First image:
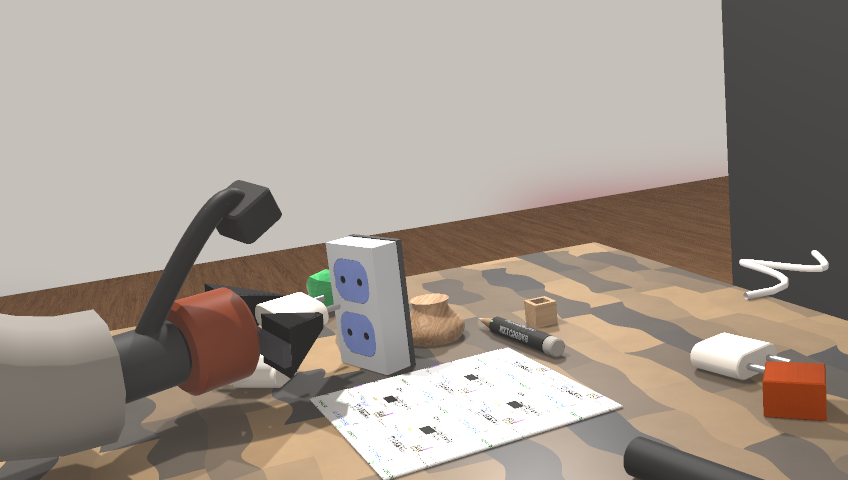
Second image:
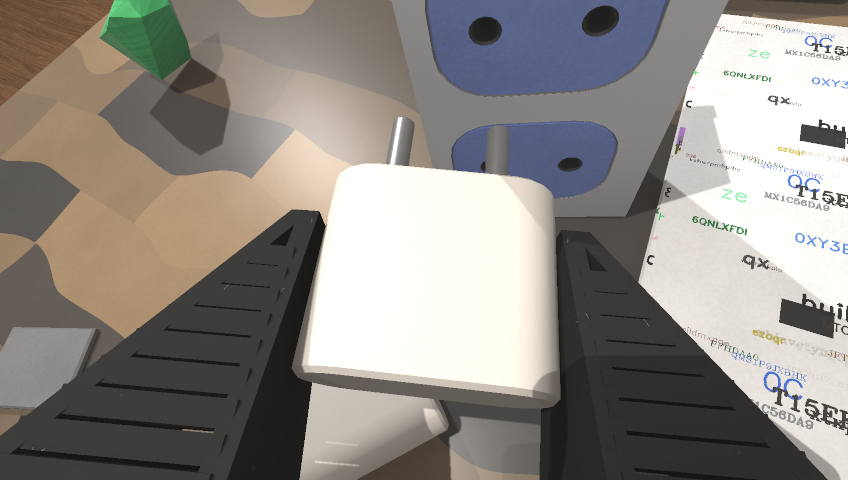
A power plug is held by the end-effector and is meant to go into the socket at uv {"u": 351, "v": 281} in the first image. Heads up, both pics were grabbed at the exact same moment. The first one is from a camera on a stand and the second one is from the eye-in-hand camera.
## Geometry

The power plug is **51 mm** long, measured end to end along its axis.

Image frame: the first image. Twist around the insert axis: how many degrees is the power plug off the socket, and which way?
10°, clockwise
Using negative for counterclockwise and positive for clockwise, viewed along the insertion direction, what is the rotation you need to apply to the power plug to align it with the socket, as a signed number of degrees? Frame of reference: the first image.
-10°
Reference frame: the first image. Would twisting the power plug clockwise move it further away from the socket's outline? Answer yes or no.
Yes
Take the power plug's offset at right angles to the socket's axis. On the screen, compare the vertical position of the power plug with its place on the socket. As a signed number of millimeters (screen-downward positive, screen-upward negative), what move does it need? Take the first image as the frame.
-10 mm
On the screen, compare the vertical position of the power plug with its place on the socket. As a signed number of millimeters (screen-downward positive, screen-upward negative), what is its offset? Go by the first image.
+10 mm
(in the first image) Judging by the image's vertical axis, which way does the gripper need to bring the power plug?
Up
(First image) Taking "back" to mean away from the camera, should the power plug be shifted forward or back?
forward
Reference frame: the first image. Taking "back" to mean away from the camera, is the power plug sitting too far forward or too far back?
too far back
